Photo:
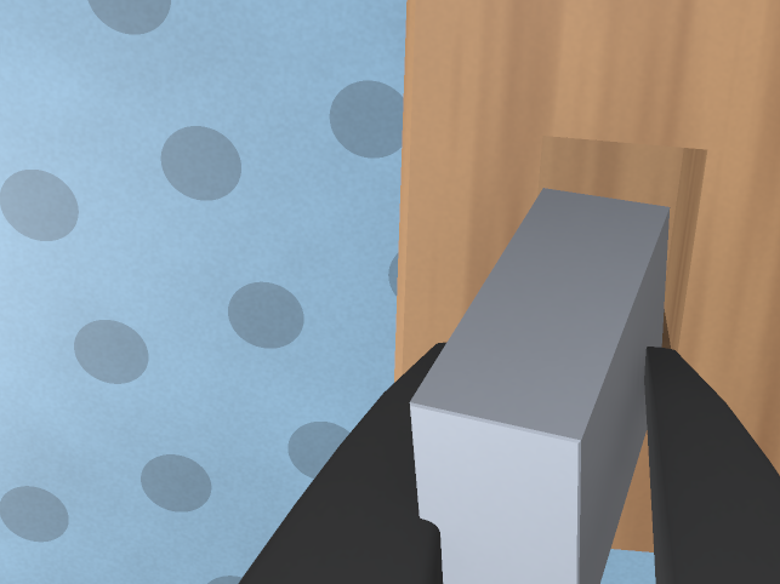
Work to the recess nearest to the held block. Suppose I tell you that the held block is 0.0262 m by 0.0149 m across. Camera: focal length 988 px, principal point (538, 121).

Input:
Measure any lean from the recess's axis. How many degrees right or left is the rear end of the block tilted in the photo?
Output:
16.2° left.
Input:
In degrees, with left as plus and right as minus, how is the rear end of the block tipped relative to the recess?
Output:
+16.2°
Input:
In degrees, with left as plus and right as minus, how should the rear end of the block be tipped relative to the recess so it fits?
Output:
-16.2°
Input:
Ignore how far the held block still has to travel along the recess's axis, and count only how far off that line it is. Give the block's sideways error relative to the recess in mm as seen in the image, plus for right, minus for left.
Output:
-1 mm
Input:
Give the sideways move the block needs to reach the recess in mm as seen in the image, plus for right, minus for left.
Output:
+1 mm
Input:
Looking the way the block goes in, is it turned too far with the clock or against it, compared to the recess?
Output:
Against it
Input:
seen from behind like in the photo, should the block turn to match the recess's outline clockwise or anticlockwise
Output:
clockwise
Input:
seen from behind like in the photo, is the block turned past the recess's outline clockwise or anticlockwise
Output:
anticlockwise
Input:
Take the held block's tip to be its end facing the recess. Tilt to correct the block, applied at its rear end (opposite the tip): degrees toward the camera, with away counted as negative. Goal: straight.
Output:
4.8°
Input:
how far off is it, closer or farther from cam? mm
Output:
farther, 2 mm
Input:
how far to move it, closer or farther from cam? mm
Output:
closer, 2 mm
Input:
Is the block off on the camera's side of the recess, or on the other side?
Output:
the other side
